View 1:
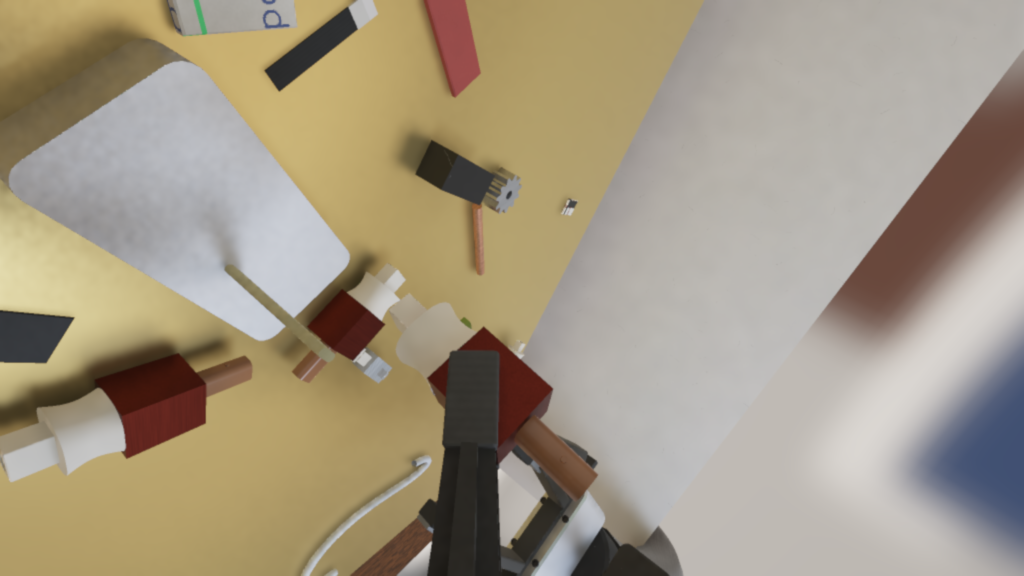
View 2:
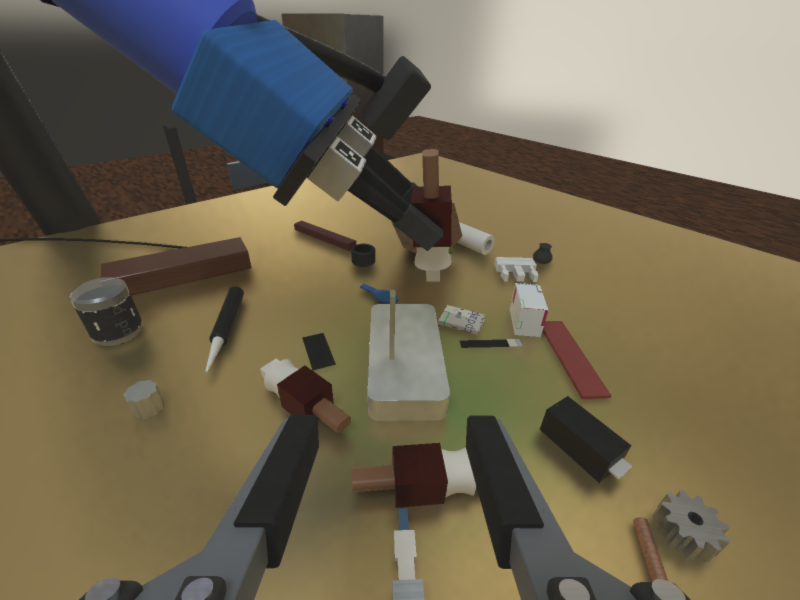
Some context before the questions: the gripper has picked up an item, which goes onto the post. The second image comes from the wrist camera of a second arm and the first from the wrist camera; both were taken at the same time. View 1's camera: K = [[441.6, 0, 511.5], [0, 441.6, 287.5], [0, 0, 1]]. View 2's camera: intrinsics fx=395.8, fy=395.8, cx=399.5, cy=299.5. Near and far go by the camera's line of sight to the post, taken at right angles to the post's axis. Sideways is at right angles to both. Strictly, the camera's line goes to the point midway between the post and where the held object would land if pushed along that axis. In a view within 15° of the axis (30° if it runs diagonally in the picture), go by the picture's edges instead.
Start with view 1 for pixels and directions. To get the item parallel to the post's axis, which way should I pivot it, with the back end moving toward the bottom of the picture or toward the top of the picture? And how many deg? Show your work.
Leading end at [402, 310]
50 mm back along its center line: [524, 427]
If it were straight, that would be at [535, 412]
The difference has a component of 18.7 px toward the bottom of the picture
At about 3.89 px/mm, that's 18.7 / 3.89 = 4.8 mm
Its back end leans asin(4.8 / 50) = 6° that way, so its leading end points toward the top of the picture
So: up, 6°
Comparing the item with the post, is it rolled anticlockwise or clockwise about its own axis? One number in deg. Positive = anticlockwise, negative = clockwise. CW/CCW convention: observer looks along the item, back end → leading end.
-6
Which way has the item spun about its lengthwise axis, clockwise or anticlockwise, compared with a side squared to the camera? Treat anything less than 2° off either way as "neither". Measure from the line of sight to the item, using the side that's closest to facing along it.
clockwise
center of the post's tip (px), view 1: [326, 355]
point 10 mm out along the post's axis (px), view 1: [348, 374]
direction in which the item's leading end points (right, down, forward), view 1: [-0.72, -0.60, 0.35]
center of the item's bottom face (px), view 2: [433, 275]
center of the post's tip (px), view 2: [392, 293]
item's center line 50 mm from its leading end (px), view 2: [431, 194]
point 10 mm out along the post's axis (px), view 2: [393, 279]
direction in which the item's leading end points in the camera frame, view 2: [0.07, 0.80, 0.60]
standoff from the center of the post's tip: 10.6 mm
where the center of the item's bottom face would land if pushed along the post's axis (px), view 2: [432, 290]
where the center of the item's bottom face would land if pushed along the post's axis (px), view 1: [379, 292]
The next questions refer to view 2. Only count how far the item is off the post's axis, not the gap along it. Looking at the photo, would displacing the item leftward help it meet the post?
Yes
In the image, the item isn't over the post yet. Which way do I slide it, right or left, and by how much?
Left, 23.4 mm
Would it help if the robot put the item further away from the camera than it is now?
No
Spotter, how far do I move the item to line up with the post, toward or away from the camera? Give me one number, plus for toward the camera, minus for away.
+5.2 mm
